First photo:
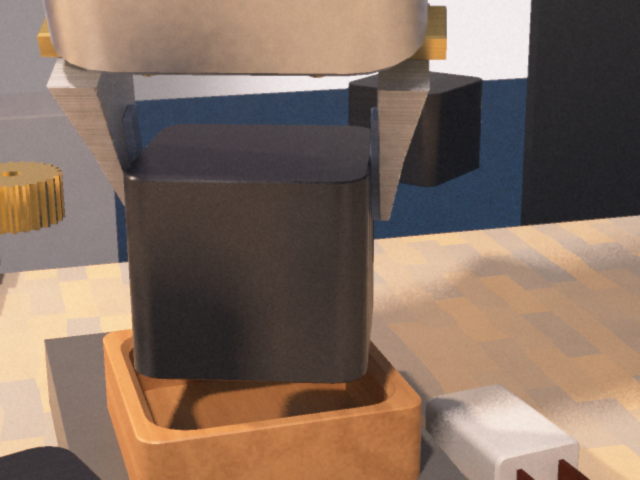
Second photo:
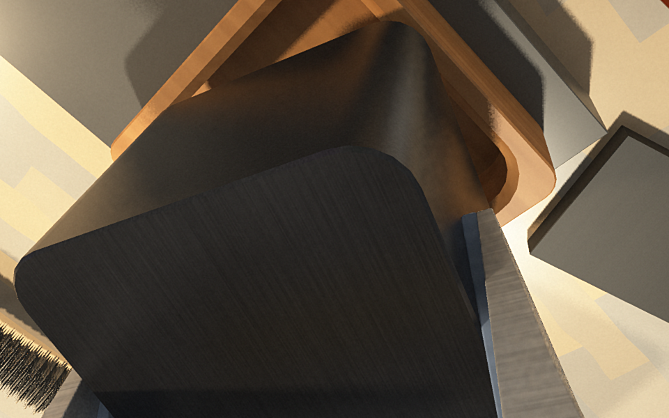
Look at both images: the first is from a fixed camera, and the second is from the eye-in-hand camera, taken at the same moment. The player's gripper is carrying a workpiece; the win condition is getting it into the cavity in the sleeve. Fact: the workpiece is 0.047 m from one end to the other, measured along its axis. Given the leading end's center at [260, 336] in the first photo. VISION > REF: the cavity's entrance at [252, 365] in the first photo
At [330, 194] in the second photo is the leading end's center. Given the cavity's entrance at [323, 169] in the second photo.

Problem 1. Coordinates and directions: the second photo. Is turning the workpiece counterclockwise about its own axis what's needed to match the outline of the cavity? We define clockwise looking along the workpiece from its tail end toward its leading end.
Yes

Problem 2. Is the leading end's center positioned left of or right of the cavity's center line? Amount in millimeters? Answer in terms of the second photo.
2.8 mm right

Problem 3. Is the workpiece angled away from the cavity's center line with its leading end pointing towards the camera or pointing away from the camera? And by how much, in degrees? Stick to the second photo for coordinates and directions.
0.0°
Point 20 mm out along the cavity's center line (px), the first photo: [251, 289]
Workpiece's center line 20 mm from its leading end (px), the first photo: [258, 258]
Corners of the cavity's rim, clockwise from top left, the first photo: [123, 337], [327, 313], [398, 397], [159, 430]
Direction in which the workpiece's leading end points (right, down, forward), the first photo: [0.01, 0.95, 0.31]
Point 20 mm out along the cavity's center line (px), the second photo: [304, 223]
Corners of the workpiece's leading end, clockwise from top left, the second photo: [140, 117], [414, 5], [512, 267], [270, 328]
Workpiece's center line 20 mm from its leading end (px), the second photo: [311, 256]
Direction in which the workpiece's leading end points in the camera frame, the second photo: [0.15, -0.52, 0.84]
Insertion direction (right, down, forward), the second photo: [0.15, -0.52, 0.84]
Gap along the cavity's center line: 8.7 mm
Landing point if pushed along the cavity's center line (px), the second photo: [337, 172]
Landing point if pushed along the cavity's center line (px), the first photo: [261, 368]
